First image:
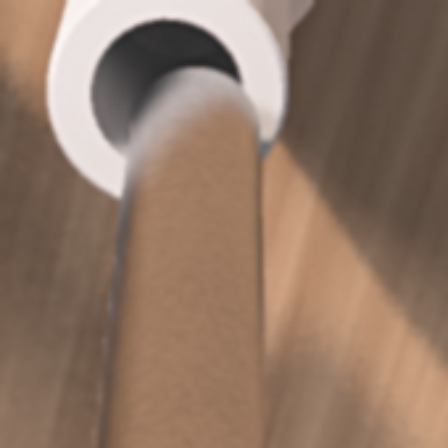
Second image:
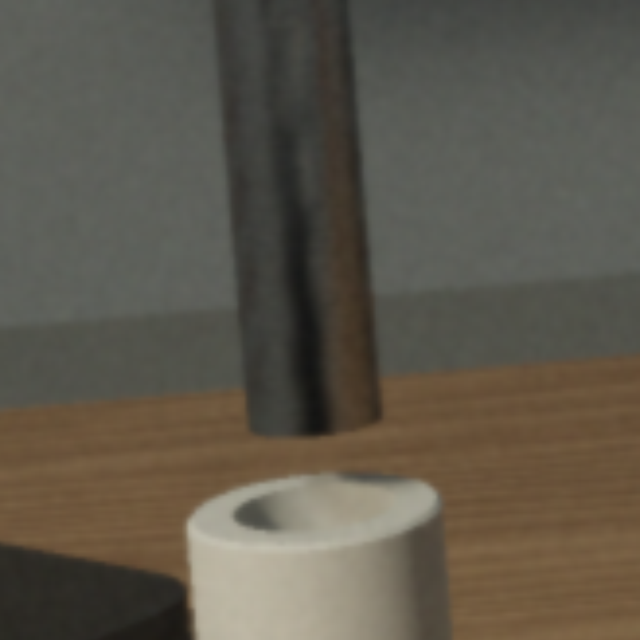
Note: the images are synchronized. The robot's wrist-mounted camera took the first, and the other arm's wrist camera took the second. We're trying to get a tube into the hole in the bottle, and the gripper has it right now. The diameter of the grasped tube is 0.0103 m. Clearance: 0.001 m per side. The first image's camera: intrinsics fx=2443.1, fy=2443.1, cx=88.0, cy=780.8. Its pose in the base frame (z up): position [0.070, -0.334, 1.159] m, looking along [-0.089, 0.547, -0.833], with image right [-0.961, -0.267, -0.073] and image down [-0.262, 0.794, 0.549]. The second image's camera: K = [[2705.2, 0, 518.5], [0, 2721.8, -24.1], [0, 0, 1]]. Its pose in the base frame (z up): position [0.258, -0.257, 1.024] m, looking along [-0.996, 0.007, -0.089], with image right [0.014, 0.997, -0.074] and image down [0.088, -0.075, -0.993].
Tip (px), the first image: (194, 134)
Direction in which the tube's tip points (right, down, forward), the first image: [0.05, -0.55, 0.83]
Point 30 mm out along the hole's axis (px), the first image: (147, 232)
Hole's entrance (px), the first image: (167, 95)
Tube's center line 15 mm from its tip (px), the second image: (299, 223)
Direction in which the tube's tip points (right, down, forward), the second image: [0.08, 0.99, 0.07]
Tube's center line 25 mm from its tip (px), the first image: (189, 253)
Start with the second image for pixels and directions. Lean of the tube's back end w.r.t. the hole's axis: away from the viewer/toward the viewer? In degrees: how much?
1.2° away
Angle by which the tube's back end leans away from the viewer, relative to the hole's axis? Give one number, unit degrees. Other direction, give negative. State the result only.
+1.2
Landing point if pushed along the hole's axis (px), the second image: (322, 496)
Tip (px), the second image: (316, 421)
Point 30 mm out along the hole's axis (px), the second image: (281, 106)
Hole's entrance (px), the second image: (314, 507)
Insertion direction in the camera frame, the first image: [0.07, -0.55, 0.83]
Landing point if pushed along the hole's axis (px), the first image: (197, 110)
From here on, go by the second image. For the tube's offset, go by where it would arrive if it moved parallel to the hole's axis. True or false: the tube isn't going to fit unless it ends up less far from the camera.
True
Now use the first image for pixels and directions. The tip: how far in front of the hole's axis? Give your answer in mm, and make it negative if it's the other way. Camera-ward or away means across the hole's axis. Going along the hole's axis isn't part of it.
-0.8
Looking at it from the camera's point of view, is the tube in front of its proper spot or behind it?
behind
